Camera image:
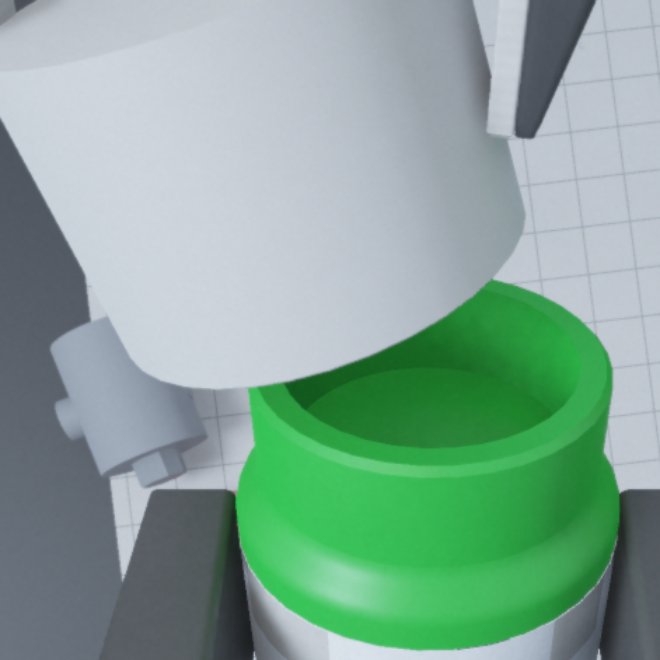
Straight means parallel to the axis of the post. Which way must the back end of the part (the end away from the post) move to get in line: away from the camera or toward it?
Toward it
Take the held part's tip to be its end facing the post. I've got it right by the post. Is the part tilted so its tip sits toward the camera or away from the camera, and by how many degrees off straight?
Tip toward the camera, 2°
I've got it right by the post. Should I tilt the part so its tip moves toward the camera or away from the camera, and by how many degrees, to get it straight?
Tip away from the camera, 2°
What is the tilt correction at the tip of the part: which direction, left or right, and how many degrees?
Left, 17°
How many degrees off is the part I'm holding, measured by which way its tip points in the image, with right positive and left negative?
17°
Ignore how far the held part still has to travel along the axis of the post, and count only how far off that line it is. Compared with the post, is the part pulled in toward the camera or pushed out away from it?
Pushed out
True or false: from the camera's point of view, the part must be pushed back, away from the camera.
False
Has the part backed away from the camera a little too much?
Yes
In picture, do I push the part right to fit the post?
Yes
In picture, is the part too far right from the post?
No
